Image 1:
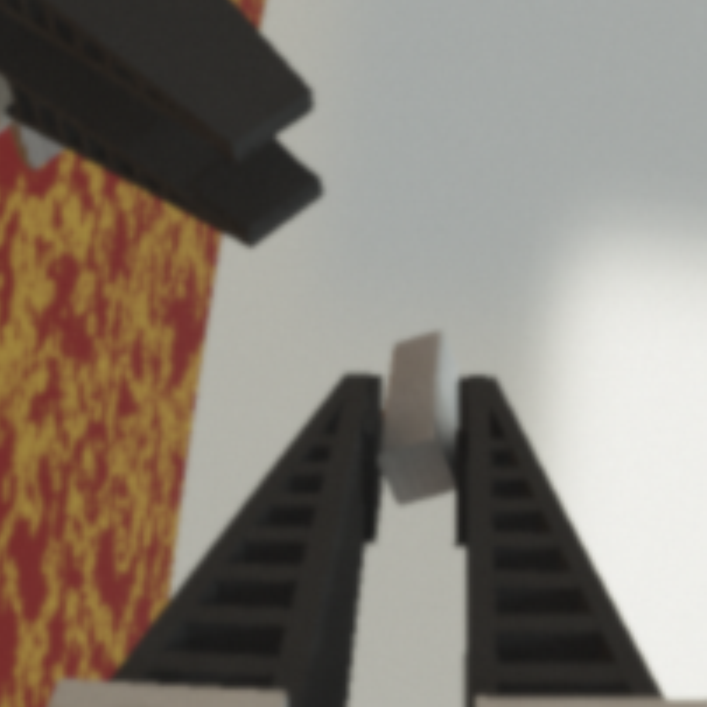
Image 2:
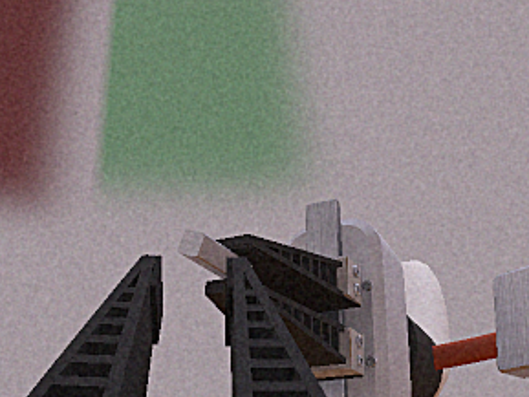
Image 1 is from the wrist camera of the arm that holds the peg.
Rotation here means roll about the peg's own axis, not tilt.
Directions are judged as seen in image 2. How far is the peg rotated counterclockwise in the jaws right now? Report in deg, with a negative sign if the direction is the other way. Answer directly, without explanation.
-20

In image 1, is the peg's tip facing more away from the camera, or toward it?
away

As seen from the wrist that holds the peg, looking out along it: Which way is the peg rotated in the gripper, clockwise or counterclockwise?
counterclockwise

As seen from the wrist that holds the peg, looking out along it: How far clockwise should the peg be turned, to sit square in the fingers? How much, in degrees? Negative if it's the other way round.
+20
